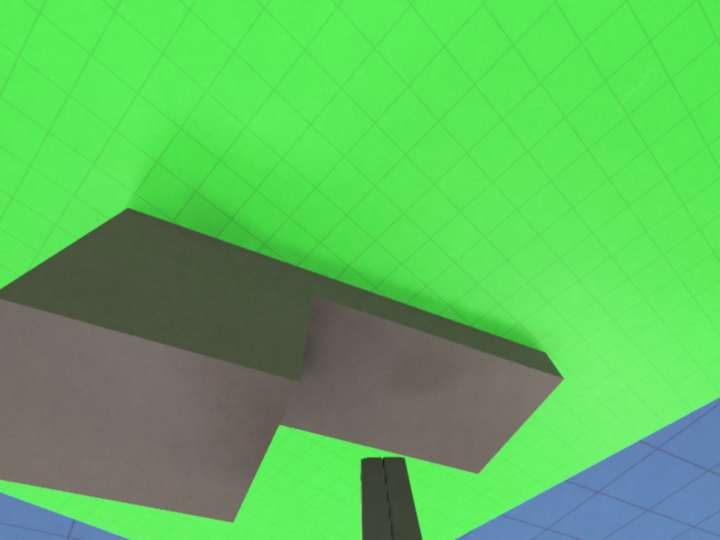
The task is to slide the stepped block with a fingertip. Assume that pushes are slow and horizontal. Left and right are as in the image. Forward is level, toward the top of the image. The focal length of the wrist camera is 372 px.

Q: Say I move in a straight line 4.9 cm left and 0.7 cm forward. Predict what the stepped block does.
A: It slides, and turns clockwise by about 10° (seen from above).

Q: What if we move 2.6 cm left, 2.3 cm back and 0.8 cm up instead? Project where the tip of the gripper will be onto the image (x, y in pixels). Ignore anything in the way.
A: [301, 535]

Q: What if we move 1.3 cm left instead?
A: [340, 466]

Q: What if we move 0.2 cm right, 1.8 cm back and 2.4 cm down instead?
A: [380, 435]

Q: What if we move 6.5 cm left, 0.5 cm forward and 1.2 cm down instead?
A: [179, 427]

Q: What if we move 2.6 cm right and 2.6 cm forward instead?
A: [478, 402]

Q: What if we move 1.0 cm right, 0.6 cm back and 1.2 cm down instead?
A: [406, 443]
